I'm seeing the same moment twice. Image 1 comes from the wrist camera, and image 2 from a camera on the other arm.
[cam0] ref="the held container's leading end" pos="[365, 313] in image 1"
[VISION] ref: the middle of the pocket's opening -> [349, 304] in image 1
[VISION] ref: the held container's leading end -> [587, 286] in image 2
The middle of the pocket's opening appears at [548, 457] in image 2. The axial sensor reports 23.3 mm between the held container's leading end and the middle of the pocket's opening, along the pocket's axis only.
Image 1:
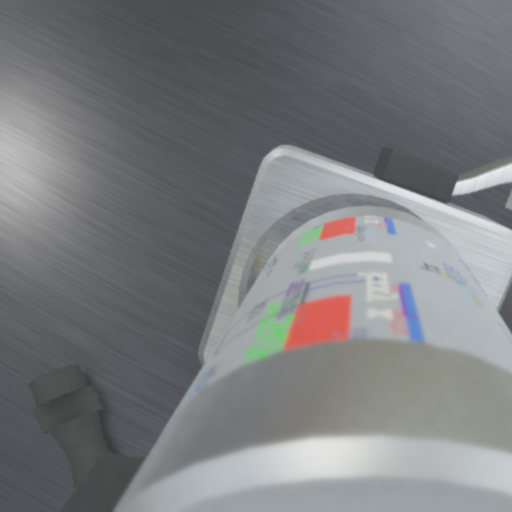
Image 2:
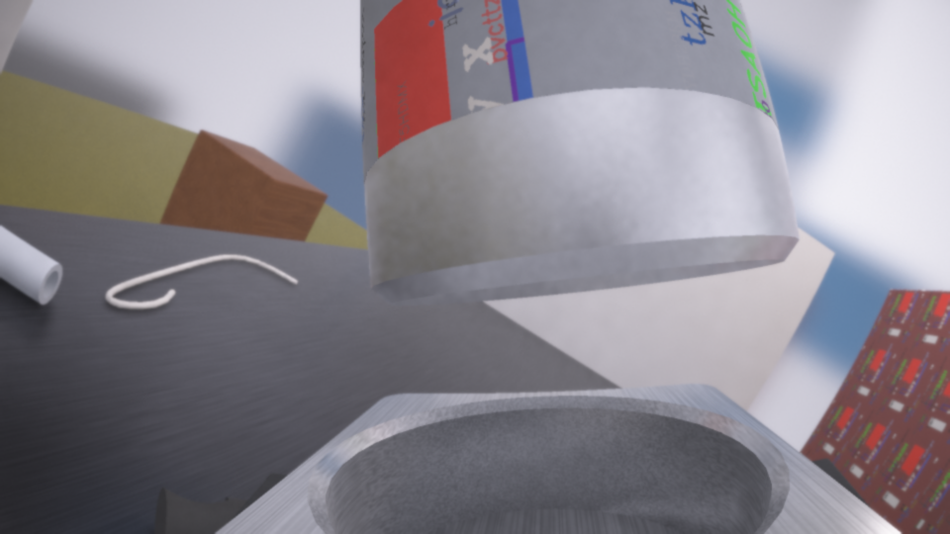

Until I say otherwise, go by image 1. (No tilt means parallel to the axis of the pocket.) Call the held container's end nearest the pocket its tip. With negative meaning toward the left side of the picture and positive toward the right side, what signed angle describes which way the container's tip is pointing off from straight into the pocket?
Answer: +6°
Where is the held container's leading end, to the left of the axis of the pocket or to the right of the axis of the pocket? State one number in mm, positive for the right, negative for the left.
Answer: 3.5
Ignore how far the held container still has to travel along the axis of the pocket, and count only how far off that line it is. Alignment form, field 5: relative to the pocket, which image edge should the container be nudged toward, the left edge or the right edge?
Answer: Left edge
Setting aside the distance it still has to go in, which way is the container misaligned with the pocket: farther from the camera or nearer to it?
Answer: Nearer
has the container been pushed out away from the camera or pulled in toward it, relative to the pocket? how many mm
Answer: pulled in toward the camera, 4.5 mm
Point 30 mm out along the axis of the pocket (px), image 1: [359, 344]
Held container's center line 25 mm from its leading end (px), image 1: [365, 356]
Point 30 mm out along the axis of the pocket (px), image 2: [541, 237]
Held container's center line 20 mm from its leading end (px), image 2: [568, 139]
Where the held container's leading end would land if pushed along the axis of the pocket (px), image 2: [589, 456]
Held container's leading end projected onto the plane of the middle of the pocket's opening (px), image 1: [356, 286]
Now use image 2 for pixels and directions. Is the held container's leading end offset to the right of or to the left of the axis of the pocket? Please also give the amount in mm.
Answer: 5.7 mm right
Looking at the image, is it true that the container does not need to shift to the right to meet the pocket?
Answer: Yes
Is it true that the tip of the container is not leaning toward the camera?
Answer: No
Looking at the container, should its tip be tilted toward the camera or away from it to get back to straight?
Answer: away
